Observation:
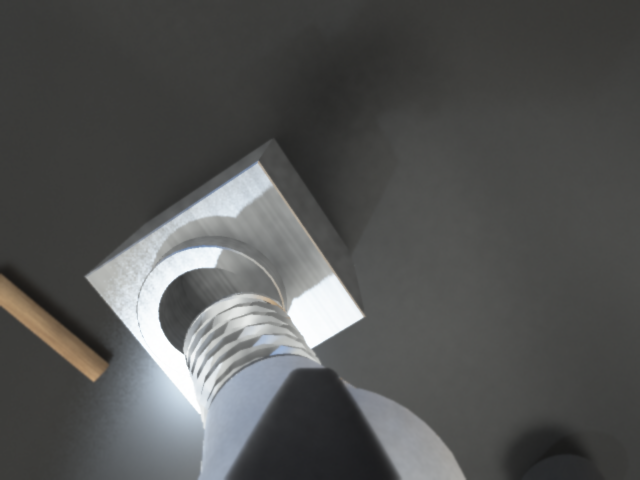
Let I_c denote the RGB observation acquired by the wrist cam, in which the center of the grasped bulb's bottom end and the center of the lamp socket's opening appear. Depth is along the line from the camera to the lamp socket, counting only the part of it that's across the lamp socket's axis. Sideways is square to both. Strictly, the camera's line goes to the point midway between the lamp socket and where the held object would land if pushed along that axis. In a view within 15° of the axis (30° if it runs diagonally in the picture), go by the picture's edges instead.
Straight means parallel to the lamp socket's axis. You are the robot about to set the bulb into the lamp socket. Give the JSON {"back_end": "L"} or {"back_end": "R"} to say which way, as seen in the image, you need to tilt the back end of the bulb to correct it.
{"back_end": "L"}
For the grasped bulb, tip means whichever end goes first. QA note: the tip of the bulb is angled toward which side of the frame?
Left
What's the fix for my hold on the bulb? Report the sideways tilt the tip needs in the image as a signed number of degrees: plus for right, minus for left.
24°
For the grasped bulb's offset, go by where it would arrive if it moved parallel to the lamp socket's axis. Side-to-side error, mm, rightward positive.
8 mm
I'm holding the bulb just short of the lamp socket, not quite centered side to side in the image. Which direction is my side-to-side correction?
Leftward.
